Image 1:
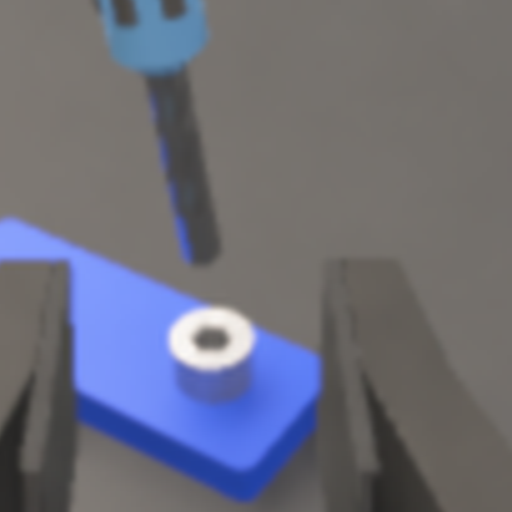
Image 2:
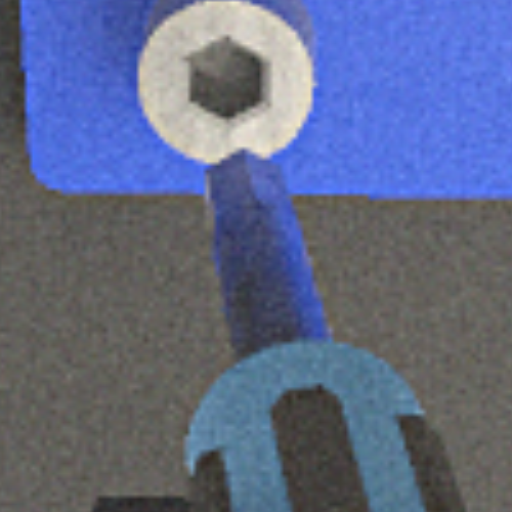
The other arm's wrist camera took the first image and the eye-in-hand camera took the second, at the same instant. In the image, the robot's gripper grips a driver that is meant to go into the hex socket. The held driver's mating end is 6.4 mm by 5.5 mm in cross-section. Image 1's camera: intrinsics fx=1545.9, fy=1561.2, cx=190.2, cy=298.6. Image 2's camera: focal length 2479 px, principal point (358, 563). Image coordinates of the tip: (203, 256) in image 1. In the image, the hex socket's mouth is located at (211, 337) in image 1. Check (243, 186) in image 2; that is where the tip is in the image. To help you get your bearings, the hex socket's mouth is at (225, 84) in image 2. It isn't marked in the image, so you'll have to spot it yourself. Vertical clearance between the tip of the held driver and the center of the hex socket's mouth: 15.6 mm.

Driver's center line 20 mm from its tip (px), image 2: (272, 306)
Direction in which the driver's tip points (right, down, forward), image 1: [0.17, 0.77, 0.62]
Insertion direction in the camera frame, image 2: [0.00, -0.54, 0.84]
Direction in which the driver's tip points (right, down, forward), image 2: [-0.14, -0.52, 0.84]
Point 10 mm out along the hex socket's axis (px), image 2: (219, 135)
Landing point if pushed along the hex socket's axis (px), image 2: (251, 103)
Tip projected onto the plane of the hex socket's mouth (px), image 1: (207, 327)
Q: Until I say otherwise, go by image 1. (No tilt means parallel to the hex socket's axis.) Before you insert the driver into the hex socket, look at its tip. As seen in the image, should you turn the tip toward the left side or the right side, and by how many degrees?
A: The left side, 6.9 degrees
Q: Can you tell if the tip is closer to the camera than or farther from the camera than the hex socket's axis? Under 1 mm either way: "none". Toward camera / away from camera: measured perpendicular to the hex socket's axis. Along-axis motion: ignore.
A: Farther
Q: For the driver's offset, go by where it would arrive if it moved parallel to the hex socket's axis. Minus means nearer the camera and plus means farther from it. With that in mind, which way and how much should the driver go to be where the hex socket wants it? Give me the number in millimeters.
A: -2 mm
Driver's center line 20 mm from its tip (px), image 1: (182, 153)
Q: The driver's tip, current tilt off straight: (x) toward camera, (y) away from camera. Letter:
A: x
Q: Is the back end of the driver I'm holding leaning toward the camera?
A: No.
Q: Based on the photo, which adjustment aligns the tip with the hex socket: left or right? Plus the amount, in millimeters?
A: 1 mm right
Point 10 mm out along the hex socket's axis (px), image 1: (209, 293)
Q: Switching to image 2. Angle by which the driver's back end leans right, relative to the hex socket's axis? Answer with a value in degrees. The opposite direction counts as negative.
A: 7.7
